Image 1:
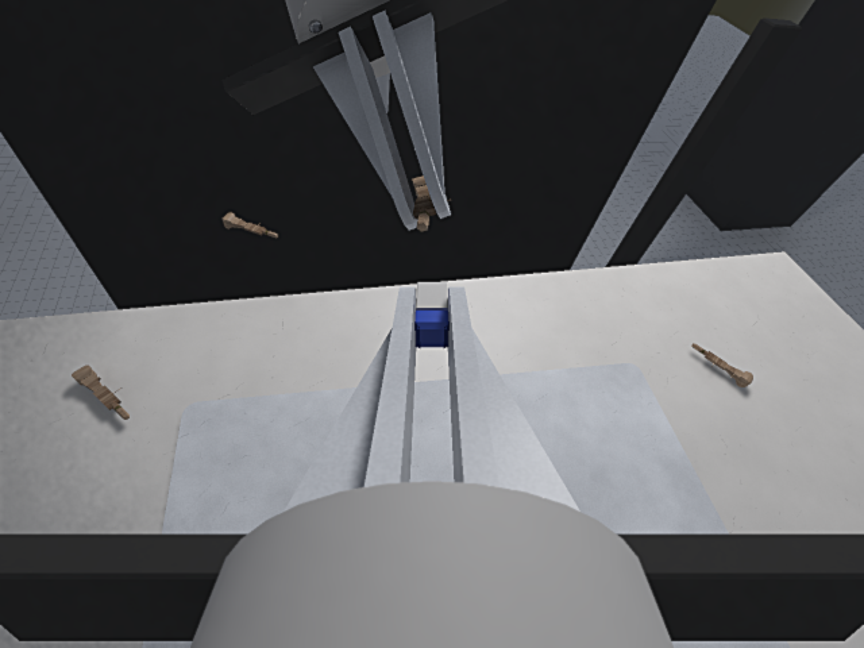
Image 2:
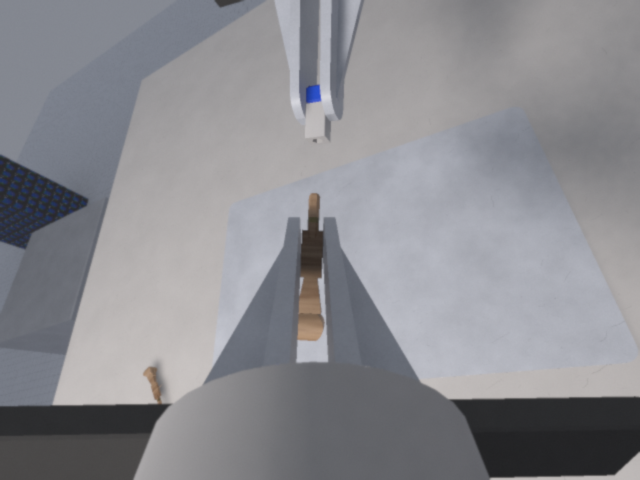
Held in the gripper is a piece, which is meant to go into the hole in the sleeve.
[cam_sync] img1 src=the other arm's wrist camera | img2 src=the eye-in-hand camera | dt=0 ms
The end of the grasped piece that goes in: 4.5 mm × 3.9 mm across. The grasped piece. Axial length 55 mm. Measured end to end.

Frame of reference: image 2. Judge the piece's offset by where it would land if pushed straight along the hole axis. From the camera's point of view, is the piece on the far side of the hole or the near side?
The near side
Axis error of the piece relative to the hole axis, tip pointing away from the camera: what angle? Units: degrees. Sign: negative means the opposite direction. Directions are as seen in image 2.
-1
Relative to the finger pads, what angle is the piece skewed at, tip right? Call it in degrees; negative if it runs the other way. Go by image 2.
3
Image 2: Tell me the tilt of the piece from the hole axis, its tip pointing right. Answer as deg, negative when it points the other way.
2
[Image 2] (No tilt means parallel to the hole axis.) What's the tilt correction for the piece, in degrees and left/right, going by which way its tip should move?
2° left
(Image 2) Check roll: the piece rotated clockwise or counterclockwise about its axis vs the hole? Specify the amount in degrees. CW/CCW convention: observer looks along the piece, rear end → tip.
Clockwise, 15°
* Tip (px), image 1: (422, 227)
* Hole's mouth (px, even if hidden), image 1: (431, 294)
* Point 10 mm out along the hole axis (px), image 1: (431, 279)
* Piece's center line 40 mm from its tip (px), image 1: (427, 194)
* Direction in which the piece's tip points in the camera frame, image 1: [-0.03, 0.53, -0.85]
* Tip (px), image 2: (314, 193)
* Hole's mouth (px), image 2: (317, 140)
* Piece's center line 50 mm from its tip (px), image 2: (308, 324)
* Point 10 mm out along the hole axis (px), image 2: (317, 163)
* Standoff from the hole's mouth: 0.0264 m
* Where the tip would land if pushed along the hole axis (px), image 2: (315, 128)
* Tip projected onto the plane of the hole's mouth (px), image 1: (420, 259)
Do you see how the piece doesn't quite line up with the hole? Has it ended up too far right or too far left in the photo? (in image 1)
It's ended up too far left.
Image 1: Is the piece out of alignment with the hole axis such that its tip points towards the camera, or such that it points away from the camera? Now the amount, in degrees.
Towards, 1°
